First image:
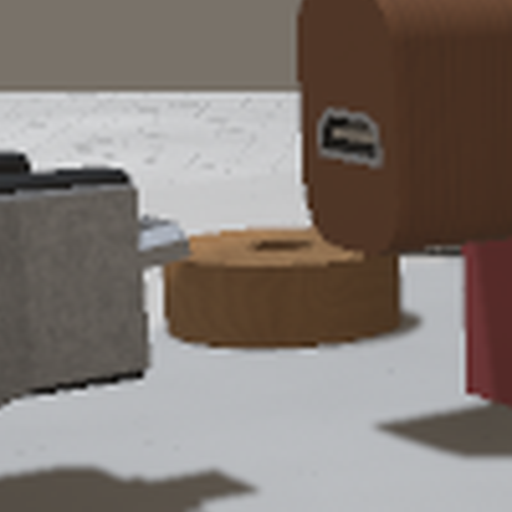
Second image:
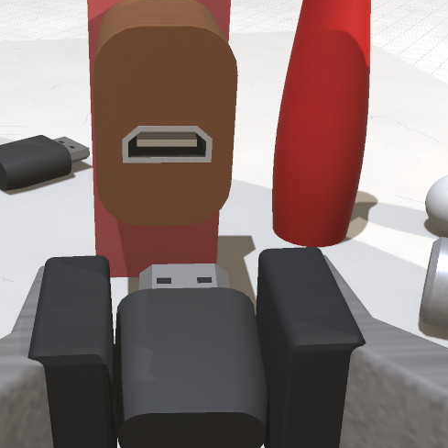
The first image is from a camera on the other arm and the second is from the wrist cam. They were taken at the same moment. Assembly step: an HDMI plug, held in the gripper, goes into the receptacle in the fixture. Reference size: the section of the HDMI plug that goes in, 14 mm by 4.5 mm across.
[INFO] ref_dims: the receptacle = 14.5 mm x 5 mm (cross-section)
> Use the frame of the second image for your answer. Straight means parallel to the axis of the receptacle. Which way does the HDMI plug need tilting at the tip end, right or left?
Left

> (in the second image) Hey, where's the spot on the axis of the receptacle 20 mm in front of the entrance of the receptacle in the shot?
(173, 187)

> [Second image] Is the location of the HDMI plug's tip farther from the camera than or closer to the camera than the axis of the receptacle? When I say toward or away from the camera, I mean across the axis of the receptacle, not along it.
farther

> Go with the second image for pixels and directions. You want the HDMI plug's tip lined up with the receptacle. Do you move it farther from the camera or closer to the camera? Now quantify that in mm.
11.1 mm closer

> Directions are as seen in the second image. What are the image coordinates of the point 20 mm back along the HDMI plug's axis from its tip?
(188, 366)

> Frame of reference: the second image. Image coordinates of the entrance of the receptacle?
(167, 144)

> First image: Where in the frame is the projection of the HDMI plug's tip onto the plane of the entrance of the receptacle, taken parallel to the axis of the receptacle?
(356, 213)

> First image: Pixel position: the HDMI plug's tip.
(166, 234)

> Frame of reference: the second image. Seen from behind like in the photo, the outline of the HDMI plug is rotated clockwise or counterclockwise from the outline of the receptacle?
counterclockwise

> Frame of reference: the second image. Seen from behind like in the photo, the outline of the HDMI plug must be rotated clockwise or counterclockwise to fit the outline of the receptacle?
clockwise

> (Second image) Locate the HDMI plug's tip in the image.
(183, 273)

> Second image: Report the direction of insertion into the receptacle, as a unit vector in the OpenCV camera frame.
[-0.04, -0.47, 0.88]

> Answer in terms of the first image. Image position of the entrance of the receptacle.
(348, 136)

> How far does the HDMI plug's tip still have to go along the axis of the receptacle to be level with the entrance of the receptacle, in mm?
28.7 mm

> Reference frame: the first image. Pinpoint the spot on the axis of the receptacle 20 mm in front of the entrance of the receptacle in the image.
(217, 147)

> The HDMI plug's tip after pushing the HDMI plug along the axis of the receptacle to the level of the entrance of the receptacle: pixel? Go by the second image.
(172, 198)

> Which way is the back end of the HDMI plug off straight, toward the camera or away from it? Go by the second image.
Away from the camera, by 9°.

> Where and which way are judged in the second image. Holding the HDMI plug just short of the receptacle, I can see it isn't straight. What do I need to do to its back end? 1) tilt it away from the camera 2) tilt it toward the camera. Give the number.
2

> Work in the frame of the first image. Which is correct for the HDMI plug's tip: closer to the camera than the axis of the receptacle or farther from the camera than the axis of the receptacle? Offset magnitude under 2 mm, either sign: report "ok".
ok

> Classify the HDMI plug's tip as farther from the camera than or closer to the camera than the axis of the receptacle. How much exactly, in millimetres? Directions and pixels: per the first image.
0.6 mm farther
